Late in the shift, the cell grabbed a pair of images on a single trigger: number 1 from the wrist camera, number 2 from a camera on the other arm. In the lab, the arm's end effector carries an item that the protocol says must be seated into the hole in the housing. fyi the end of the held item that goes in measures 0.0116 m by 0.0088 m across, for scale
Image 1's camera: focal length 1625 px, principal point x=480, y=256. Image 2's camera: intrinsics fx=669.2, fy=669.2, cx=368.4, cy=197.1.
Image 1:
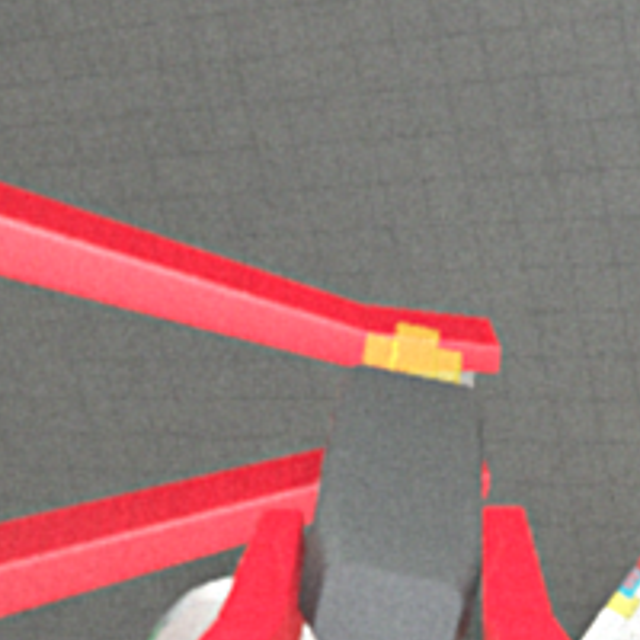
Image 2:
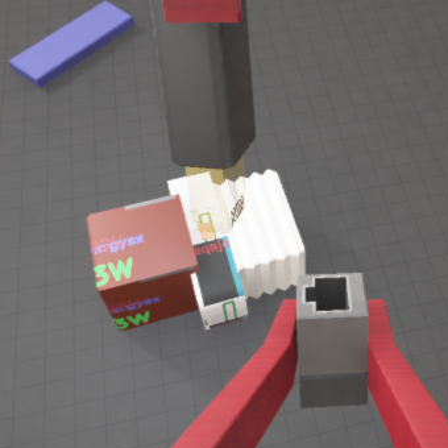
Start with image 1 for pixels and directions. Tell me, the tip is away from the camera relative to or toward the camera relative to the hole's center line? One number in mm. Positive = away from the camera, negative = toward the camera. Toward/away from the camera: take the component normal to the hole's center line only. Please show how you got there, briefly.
Image 1: tip at x=408, y=366, hole at x=418, y=449
Image 2: tip at x=222, y=218, hole at x=331, y=293
Let g be the gap along the axis, d the offset away from image 1's camera, and s the offset to the right in image 1
s ≈ -2.1 mm
In image 1 it looks -10.2 mm out along the axis: 0.45 g + 0.89 d + 0.01 s = -10.2
In image 2 it looks 15.7 mm out along the axis: 0.8 g - 0.04 d + 0.59 s = 15.7
Solving: g = 20.1 mm, d = -21.6 mm
So: -21.6

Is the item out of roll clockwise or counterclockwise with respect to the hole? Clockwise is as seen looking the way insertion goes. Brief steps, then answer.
Across its tip, its midline runs from x=363, y=357 to x=454, y=375
Matched to the hole, that would run from x=362, y=366 to x=455, y=365
So it's rolled about 13° clockwise
So: clockwise
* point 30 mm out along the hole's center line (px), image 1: x=411, y=560
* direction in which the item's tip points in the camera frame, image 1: [-0.01, -0.34, 0.94]
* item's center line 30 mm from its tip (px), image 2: x=207, y=75
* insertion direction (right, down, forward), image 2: [-0.01, 0.88, 0.48]
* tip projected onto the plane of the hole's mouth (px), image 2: x=231, y=298
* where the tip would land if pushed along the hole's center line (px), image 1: x=414, y=306
